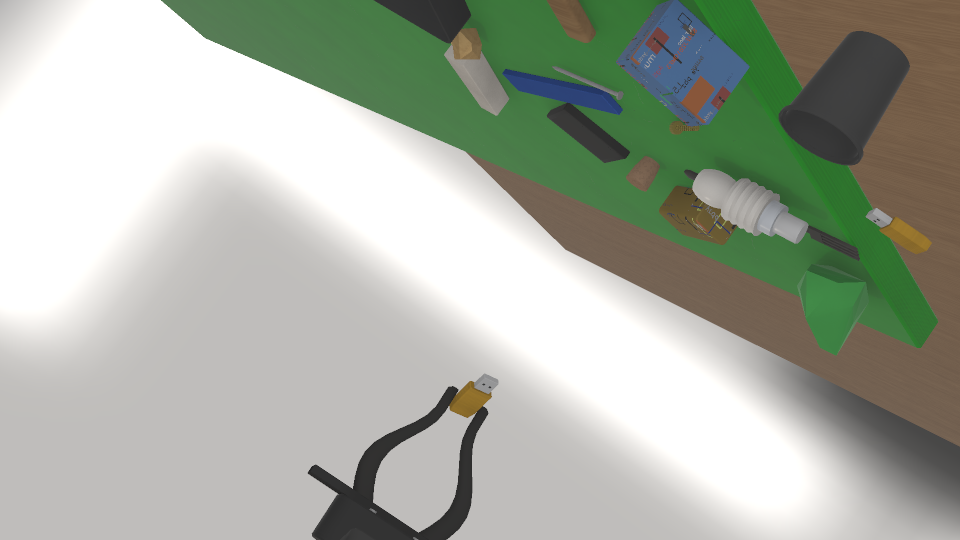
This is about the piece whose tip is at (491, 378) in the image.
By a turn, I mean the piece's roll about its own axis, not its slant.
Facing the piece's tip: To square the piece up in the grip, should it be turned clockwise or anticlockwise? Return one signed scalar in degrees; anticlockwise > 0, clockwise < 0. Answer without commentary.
-22
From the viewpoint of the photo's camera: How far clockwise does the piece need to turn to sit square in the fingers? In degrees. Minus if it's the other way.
22
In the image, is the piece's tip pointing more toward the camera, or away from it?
toward
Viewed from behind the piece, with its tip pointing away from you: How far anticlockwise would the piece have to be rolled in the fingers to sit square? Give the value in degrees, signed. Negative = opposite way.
22
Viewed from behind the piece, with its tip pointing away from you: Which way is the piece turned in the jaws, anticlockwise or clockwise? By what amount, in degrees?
clockwise, 22°
